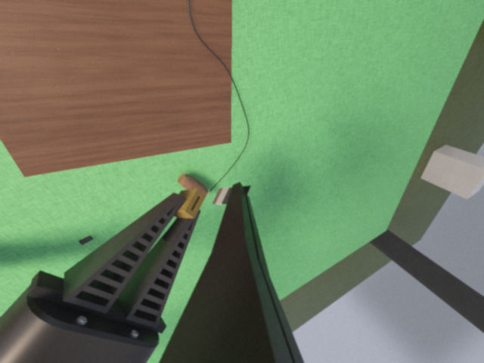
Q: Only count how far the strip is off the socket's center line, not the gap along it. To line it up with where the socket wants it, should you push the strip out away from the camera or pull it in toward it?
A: Push out

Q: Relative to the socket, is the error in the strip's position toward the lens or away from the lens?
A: Toward the lens

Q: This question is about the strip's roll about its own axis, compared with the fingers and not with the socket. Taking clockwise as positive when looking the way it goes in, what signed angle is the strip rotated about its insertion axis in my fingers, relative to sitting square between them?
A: -17°

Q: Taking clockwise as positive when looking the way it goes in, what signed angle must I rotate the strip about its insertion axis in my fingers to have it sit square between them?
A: 17°

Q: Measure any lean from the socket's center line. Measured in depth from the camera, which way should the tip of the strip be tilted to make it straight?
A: Toward the camera

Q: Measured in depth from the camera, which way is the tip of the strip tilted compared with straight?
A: Away from the camera

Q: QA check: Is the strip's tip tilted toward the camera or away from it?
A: The tip is tilted 6° away from the camera.

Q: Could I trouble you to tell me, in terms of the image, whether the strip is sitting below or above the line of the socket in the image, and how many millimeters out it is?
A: Above, 3.6 mm

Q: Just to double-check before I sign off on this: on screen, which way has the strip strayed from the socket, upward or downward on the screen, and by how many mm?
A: Upward, 3.6 mm

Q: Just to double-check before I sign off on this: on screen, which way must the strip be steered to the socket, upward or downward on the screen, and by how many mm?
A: Downward, 3.6 mm
